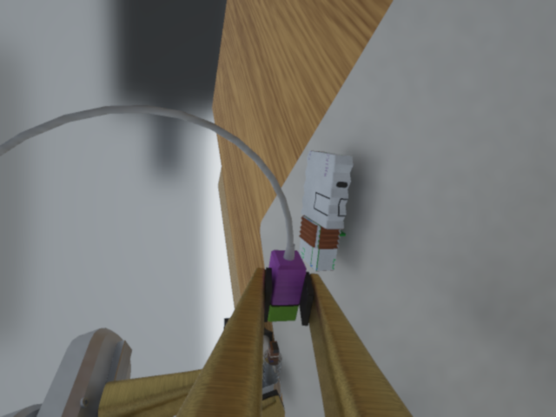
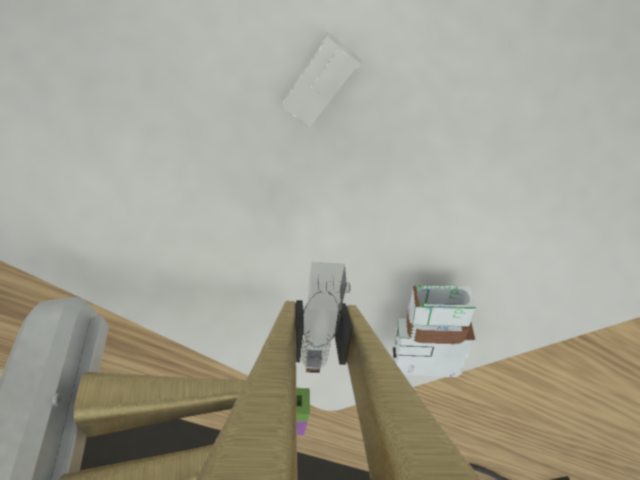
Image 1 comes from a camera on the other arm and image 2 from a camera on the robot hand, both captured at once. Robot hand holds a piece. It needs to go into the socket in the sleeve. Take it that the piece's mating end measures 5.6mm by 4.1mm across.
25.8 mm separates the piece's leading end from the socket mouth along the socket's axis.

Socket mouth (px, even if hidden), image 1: [278, 310]
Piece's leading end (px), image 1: [274, 345]
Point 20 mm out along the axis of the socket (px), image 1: [272, 345]
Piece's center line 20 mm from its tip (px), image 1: [270, 375]
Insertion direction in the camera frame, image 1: [0.14, -0.91, -0.39]
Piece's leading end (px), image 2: [312, 368]
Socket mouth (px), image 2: [294, 400]
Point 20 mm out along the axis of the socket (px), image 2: [298, 380]
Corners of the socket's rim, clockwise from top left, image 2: [287, 394], [302, 395], [302, 406], [287, 405]
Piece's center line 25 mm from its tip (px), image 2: [318, 332]
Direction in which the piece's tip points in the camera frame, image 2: [-0.10, 0.74, 0.66]
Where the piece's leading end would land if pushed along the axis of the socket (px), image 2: [306, 395]
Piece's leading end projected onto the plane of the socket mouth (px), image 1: [282, 302]
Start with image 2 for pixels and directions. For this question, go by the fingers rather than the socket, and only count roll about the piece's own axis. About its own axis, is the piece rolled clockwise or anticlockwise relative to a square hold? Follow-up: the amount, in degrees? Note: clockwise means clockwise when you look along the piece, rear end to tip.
0°
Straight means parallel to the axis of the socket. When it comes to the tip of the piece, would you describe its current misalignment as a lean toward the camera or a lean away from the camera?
Toward
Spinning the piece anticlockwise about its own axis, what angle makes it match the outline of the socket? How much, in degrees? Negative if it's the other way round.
0
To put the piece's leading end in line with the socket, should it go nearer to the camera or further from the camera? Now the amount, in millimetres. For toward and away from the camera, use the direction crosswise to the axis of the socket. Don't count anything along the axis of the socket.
3 mm nearer
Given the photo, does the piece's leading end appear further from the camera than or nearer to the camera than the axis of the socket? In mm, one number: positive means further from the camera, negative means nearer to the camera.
+3
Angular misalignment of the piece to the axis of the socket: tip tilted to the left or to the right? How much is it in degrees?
2° right
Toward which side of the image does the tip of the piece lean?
Right
